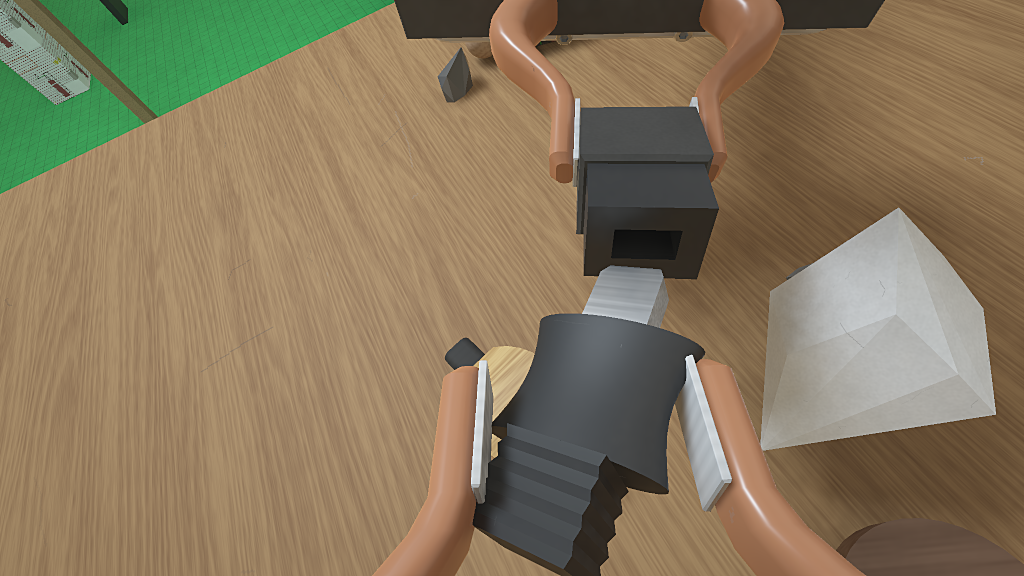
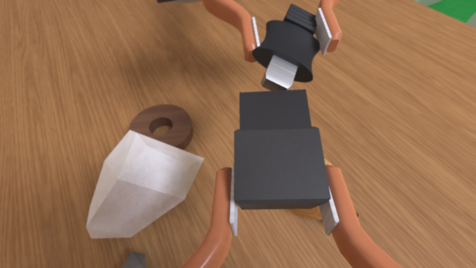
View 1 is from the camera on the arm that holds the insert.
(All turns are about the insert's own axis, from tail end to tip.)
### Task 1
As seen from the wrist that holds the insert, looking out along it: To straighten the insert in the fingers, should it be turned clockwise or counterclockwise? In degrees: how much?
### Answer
Clockwise, 21 deg
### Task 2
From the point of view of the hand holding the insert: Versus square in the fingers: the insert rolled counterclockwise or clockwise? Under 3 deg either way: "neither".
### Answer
Counterclockwise
